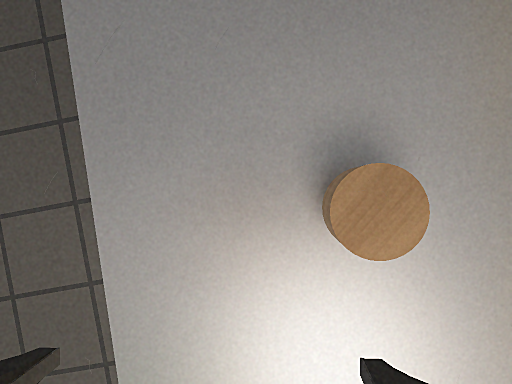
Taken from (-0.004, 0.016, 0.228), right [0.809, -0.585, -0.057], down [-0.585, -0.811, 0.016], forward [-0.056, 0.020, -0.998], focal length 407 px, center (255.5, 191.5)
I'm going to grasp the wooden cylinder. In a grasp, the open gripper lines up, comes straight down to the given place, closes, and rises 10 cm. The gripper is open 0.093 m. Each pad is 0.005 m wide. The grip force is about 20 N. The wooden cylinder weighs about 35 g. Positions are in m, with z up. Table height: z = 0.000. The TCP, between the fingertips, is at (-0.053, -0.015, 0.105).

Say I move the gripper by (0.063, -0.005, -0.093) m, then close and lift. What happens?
It's held firmly, and lifts cleanly.

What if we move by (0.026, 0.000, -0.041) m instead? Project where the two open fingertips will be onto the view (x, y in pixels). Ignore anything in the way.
(163, 278) and (394, 283)

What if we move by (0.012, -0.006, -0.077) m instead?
(168, 287) and (356, 292)

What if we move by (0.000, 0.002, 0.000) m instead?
(56, 349) and (355, 360)

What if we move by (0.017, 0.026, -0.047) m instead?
(116, 238) and (334, 242)
